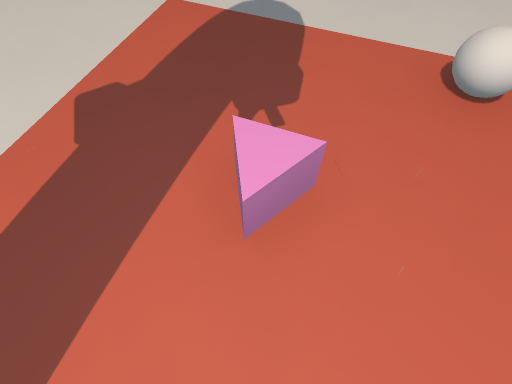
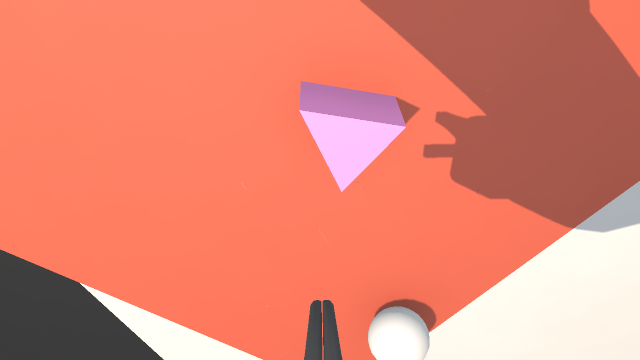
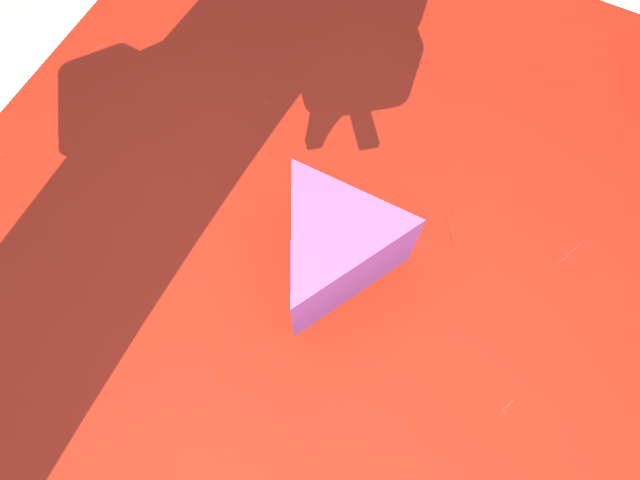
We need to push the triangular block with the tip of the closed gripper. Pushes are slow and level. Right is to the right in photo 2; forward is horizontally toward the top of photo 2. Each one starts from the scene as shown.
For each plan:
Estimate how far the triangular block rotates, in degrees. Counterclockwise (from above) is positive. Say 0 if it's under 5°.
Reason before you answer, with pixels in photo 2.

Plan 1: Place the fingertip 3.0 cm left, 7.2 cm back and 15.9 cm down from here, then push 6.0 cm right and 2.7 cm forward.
Center of mass: (347, 127)
Path: (270, 184) to (367, 147)
Looking along the push, its line passes 1.3 cm right of the center of mass.
Pushing on the right turns it counterclockwise.
Answer: 46

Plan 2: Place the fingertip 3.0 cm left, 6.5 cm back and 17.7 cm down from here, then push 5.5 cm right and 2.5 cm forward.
Center of mass: (347, 127)
Path: (272, 159) to (357, 126)
Looking along the push, its line passes 0.6 cm right of the center of mass.
Pushing on the right turns it counterclockwise.
Answer: 35
